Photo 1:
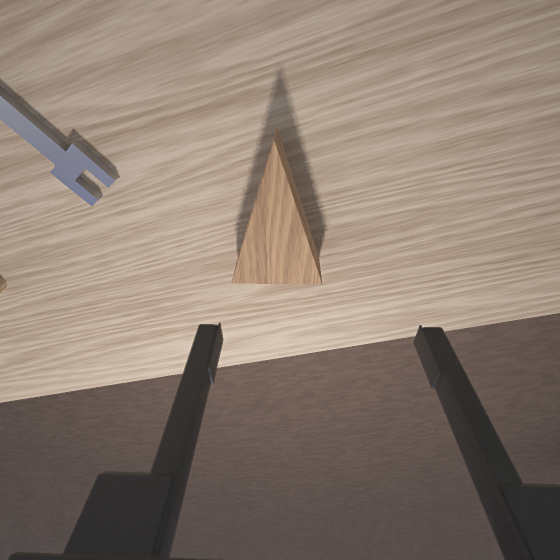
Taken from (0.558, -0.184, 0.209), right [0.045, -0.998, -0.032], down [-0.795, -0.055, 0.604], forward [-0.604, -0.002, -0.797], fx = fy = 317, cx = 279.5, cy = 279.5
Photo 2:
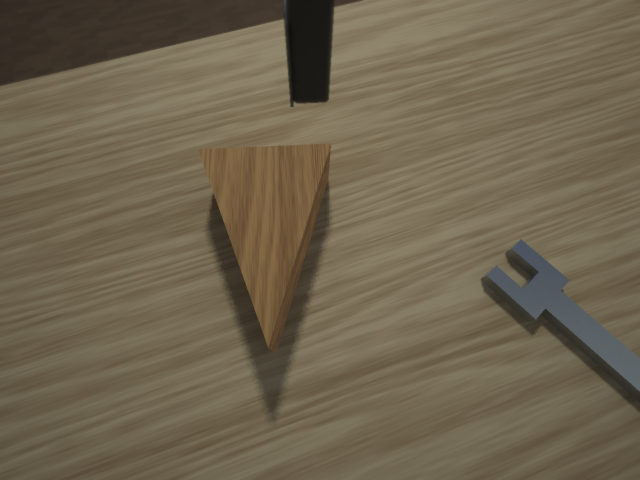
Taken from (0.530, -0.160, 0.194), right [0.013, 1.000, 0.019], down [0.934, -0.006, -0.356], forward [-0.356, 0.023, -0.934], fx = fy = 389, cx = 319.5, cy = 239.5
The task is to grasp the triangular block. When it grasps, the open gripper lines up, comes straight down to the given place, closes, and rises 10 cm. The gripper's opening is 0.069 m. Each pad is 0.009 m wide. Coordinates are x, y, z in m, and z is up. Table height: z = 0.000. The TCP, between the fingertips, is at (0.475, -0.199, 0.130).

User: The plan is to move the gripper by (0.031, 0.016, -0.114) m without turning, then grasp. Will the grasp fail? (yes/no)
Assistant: no
